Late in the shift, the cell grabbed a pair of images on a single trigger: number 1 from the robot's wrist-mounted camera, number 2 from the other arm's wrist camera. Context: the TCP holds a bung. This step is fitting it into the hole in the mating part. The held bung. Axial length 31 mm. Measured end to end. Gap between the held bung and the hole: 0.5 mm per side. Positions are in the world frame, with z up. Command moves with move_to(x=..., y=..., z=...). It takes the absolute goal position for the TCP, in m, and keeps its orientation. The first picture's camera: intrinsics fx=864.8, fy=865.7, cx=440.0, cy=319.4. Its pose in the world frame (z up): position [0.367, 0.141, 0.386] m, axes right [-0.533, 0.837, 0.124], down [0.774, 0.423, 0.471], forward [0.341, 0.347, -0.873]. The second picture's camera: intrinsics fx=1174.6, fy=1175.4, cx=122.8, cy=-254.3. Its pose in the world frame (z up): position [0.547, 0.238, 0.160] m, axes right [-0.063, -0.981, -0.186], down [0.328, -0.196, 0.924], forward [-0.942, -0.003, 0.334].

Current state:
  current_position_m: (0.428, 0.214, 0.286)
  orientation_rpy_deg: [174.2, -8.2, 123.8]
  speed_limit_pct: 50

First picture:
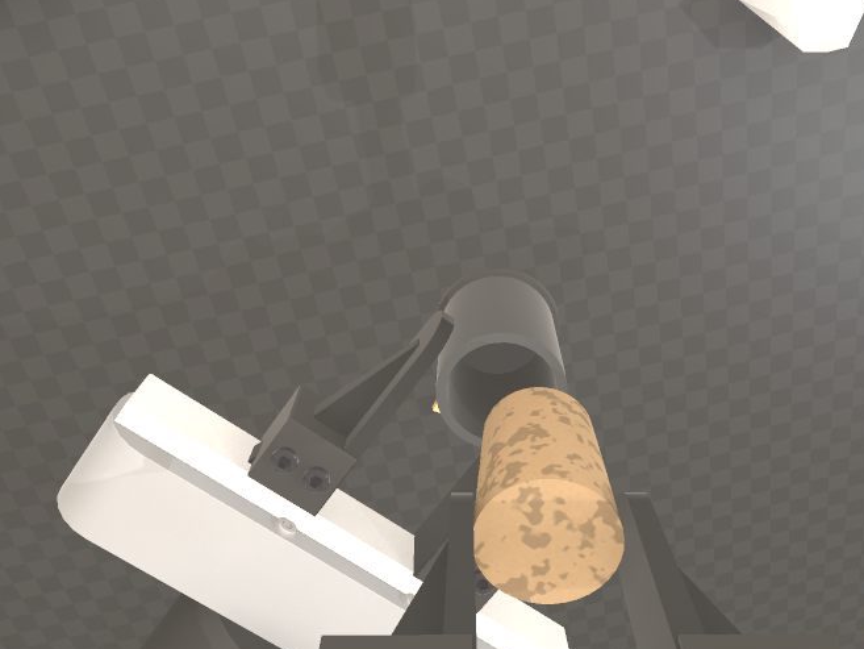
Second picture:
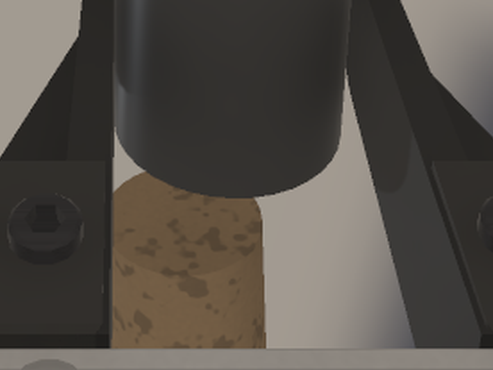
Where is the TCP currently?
(0.428, 0.214, 0.286)

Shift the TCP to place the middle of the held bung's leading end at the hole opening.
move_to(x=0.431, y=0.212, z=0.268)
